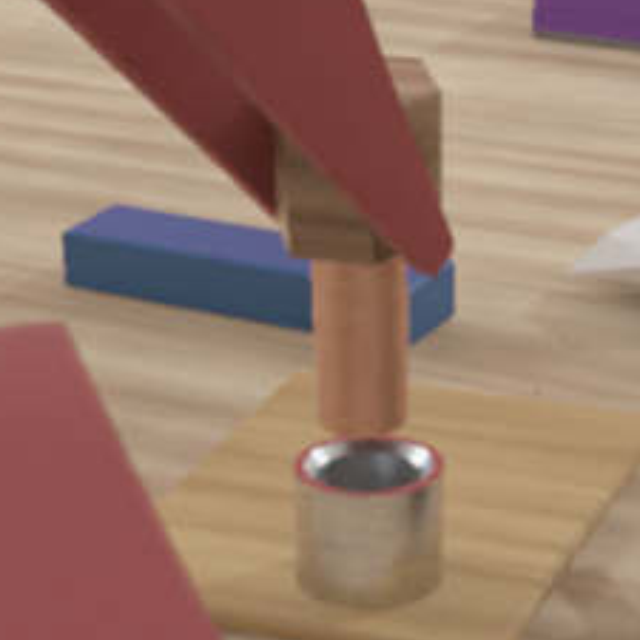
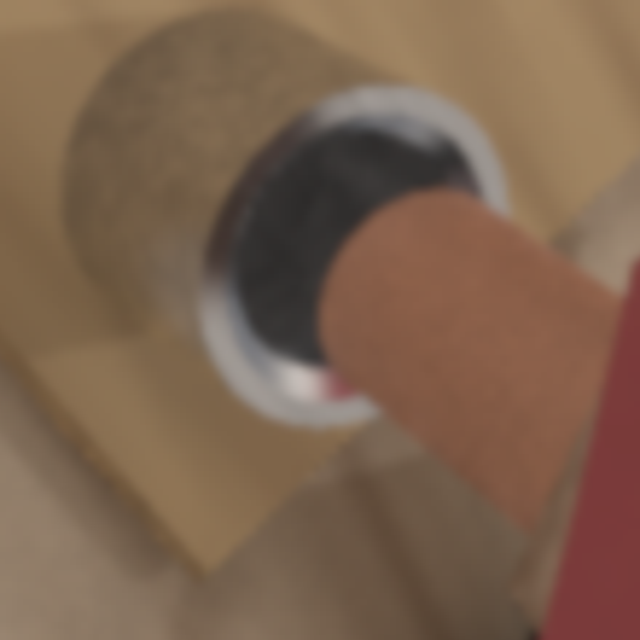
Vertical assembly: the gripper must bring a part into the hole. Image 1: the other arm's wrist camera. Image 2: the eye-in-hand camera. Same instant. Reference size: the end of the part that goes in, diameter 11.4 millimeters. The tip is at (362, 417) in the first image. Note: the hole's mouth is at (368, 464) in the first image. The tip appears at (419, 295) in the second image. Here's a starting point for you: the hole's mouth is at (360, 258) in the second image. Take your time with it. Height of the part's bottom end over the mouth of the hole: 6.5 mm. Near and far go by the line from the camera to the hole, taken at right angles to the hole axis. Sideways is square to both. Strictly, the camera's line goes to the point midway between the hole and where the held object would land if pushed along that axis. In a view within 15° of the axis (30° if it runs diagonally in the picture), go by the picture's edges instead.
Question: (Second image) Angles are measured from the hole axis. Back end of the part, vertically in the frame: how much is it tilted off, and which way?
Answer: 3°, down
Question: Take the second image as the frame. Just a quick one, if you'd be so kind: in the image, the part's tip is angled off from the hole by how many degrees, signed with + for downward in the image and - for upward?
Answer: -3°
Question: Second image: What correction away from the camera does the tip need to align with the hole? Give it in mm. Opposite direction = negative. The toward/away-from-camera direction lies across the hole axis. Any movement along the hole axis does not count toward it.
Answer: 1
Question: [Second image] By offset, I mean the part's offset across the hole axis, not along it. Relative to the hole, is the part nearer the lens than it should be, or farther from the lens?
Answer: Nearer
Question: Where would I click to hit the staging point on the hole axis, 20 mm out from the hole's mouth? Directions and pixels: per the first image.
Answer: (368, 314)
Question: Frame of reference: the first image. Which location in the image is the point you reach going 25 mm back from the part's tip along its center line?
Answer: (358, 228)
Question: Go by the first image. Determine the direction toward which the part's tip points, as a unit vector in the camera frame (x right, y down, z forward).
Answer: [0.09, 0.83, 0.54]
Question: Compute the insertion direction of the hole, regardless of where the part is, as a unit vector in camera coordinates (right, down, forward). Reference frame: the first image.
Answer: [0.06, 0.86, 0.50]
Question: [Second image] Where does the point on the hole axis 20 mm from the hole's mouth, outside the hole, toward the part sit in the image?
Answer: (588, 398)
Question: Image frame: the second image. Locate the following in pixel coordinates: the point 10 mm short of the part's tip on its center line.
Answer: (526, 375)
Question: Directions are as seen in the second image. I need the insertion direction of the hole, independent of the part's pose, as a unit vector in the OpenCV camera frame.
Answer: [-0.63, -0.29, 0.72]
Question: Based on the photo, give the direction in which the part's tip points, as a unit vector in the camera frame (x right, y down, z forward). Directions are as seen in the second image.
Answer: [-0.59, -0.33, 0.74]
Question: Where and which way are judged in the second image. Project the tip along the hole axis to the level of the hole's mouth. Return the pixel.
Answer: (351, 253)
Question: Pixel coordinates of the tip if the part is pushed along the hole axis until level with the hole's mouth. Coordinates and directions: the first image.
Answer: (362, 464)
